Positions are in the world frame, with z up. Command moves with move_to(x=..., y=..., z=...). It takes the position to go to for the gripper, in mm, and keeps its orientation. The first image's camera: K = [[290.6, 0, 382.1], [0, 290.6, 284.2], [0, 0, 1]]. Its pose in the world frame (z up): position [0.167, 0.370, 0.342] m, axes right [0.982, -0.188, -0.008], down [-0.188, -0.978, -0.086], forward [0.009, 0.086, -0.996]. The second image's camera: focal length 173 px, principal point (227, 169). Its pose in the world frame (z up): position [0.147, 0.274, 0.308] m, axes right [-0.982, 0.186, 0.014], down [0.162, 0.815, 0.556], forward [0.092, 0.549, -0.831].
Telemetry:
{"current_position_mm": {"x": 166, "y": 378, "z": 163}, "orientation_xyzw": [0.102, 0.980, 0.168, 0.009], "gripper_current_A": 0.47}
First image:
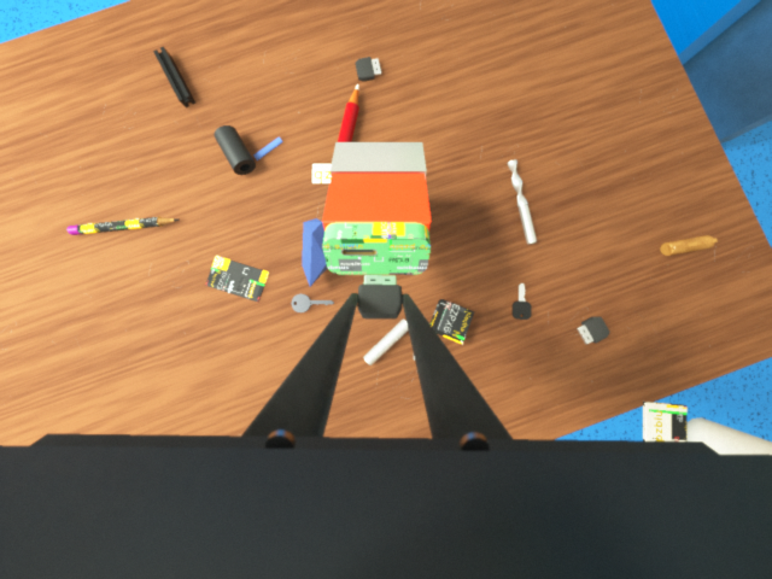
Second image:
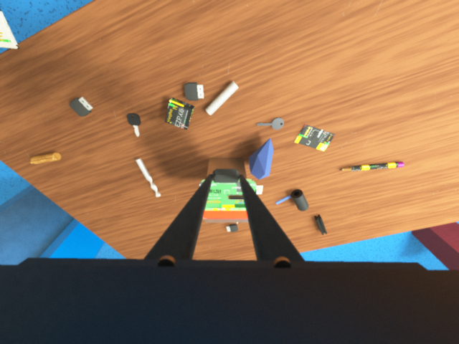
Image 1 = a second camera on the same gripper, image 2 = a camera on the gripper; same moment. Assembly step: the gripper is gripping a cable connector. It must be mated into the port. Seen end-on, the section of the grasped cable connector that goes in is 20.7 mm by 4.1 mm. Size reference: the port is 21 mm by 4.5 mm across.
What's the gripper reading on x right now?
166
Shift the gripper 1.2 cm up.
move_to(x=166, y=378, z=175)
